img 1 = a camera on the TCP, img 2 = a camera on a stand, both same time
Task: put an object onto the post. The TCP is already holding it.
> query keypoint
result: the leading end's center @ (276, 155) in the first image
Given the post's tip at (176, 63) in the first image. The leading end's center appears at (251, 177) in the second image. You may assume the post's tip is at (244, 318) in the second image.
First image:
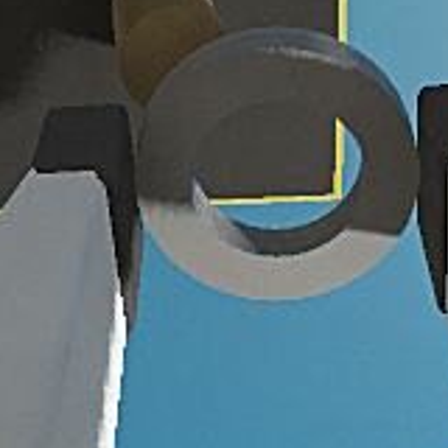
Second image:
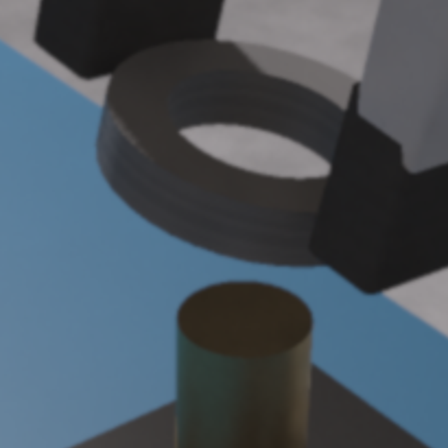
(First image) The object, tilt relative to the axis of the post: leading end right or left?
Right
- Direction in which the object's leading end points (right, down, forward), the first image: [-0.06, -0.52, 0.85]
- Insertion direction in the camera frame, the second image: [-0.03, 0.75, 0.66]
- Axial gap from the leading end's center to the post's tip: 8.1 mm
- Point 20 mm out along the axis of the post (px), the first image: (189, 107)
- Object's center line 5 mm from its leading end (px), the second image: (261, 139)
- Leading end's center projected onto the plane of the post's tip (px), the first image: (267, 136)
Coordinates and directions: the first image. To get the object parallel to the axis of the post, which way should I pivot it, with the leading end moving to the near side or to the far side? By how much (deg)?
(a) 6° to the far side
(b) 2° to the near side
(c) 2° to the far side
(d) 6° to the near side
a
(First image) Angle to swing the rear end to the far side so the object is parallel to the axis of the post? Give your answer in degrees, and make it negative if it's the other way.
-6
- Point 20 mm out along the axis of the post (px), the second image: (250, 156)
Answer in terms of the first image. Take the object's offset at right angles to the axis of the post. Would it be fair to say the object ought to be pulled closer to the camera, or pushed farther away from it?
pulled
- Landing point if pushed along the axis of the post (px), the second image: (249, 239)
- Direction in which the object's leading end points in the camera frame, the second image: [-0.22, 0.74, 0.64]
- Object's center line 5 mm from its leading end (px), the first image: (277, 173)
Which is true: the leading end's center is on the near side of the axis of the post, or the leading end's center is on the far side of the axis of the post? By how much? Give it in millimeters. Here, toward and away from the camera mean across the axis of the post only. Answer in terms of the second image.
15.8 mm to the far side
